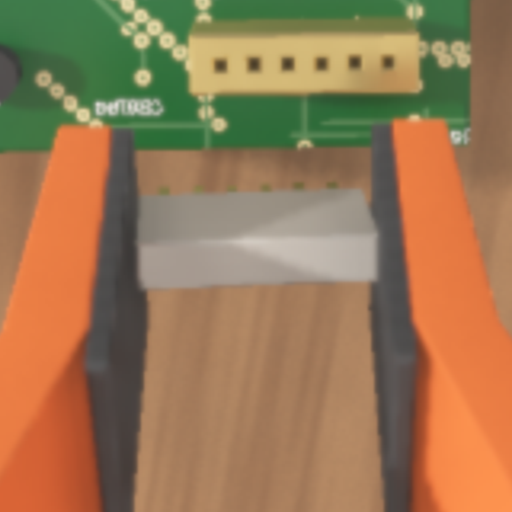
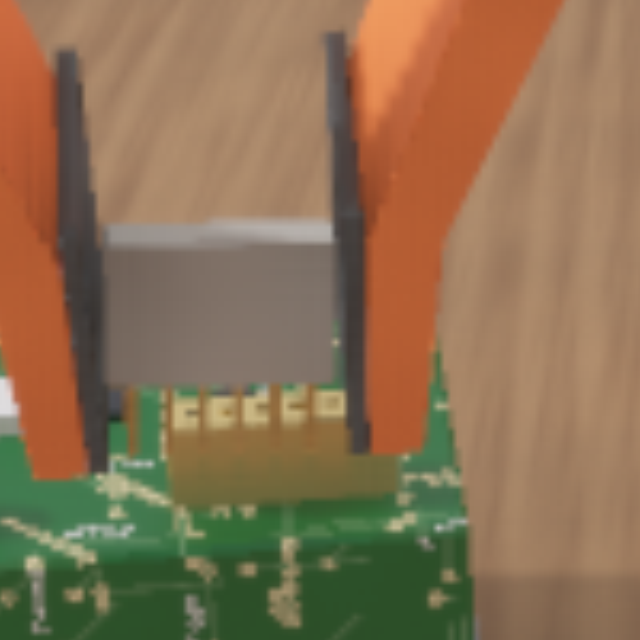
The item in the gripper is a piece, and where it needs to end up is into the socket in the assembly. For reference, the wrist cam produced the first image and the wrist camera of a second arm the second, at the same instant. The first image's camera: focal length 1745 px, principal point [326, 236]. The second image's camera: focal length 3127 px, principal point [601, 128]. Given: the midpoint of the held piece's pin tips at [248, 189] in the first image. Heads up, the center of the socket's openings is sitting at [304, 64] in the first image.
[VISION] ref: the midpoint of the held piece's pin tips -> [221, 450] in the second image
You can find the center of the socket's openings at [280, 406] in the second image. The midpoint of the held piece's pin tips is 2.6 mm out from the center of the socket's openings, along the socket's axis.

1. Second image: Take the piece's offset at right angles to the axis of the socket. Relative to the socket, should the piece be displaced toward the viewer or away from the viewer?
Away from the viewer
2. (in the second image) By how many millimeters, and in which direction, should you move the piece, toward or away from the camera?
13 mm away from the camera
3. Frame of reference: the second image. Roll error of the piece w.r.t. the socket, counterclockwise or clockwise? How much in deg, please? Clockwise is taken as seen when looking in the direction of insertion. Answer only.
0 degrees
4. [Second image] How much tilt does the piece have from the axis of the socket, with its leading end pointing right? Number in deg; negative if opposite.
-3
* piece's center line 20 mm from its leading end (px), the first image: [256, 248]
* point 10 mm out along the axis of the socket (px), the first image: [306, 82]
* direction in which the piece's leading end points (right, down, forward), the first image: [-0.08, -0.30, 0.95]
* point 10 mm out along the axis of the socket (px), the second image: [275, 320]
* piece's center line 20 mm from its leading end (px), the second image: [220, 273]
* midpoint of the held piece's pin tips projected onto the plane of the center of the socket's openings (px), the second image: [223, 473]
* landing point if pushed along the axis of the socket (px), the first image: [248, 183]
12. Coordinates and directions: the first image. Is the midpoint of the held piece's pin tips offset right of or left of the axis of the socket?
left
